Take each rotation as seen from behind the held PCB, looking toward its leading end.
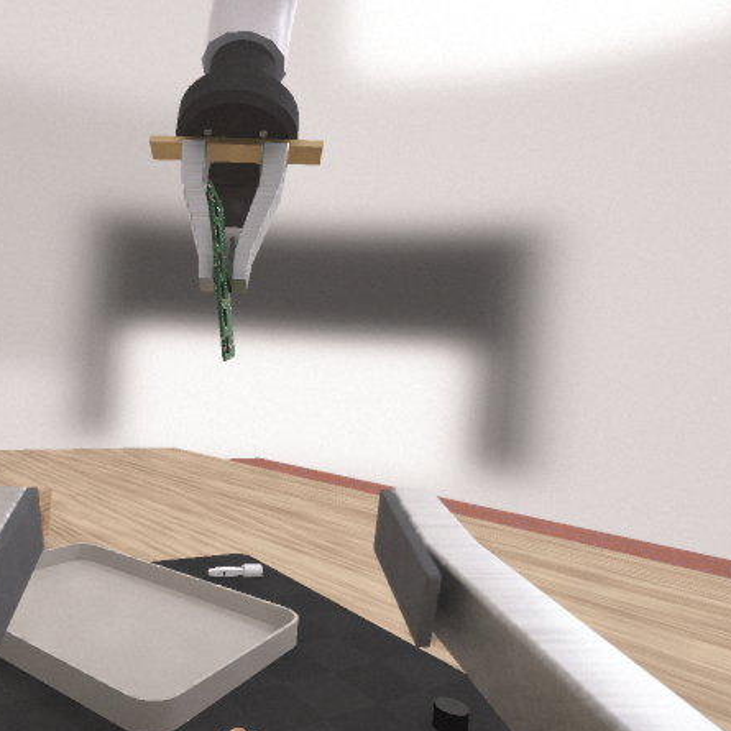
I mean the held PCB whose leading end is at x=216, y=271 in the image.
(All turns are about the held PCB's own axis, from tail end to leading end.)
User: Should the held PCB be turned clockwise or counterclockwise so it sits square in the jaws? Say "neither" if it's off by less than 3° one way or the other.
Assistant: counterclockwise
